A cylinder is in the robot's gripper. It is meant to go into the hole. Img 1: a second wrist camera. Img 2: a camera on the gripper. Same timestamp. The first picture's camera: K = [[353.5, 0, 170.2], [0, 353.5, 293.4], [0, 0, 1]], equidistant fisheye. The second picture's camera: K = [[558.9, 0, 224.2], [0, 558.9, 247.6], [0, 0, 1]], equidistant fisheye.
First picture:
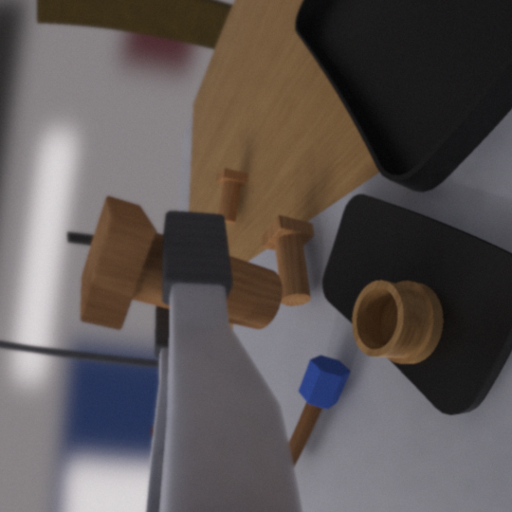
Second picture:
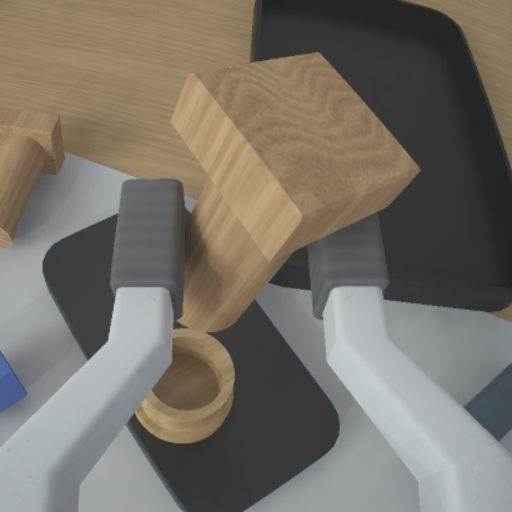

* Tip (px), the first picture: [262, 299]
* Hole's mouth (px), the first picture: [376, 318]
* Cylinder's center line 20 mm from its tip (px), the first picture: [202, 282]
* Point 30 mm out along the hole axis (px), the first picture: [307, 309]
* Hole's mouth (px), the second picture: [186, 372]
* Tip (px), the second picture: [202, 291]
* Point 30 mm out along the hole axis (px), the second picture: [196, 328]
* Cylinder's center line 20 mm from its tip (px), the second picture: [236, 238]
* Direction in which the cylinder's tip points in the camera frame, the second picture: [-0.32, 0.52, 0.79]
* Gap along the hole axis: 45.6 mm
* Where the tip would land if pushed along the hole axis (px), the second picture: [186, 368]
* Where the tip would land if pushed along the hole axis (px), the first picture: [374, 314]

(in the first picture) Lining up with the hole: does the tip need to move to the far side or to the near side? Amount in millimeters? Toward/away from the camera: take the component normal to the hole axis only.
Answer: Near side, 0.8 mm

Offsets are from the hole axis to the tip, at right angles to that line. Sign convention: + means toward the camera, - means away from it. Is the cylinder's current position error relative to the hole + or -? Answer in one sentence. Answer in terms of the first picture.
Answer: The error is -.

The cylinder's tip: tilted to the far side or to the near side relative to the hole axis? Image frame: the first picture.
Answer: Far side

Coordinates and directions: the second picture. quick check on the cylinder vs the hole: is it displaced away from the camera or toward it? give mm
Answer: away from the camera, 1.3 mm
